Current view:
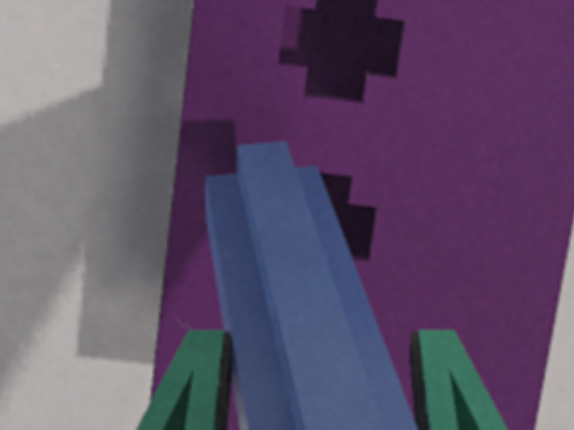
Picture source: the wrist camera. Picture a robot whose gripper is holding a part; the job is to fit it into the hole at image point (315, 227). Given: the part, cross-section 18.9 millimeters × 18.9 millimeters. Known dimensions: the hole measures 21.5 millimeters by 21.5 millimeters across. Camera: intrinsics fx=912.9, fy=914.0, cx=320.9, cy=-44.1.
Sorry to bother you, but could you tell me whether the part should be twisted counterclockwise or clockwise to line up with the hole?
Clockwise
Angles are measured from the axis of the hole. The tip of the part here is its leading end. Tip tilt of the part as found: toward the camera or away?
As found, the tip is tilted 9° toward the camera.
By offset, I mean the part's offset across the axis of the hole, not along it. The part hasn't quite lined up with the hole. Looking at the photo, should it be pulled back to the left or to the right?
It should be pulled back to the right.
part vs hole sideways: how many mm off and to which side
10 mm, left
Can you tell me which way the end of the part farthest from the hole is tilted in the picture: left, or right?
Right
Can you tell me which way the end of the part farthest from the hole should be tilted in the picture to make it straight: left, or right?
Left
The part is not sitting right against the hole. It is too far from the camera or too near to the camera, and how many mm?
Too near to the camera, by 12 mm.
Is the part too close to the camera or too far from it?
Too close
